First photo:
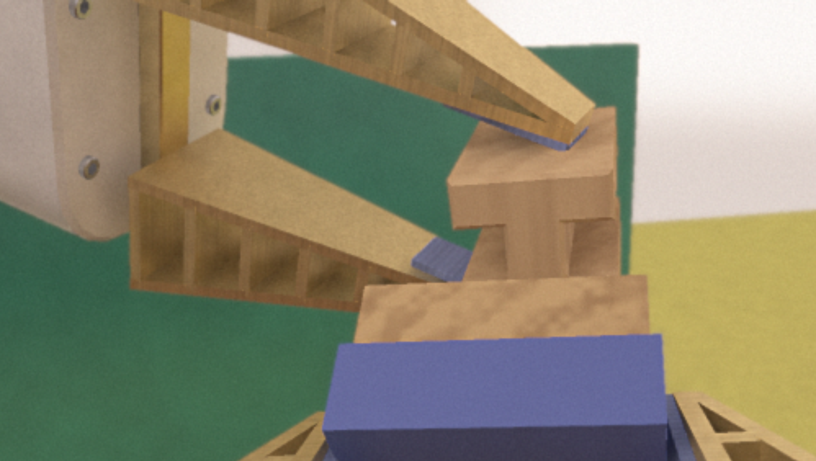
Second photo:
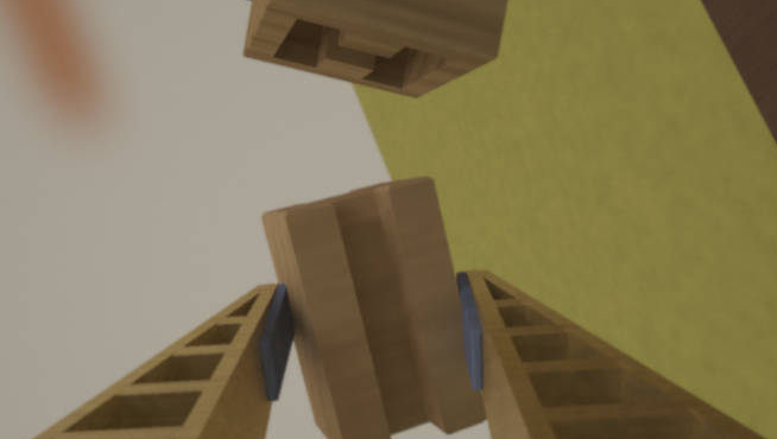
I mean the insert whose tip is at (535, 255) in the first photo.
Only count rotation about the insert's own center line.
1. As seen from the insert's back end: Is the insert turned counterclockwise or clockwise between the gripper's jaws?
Clockwise
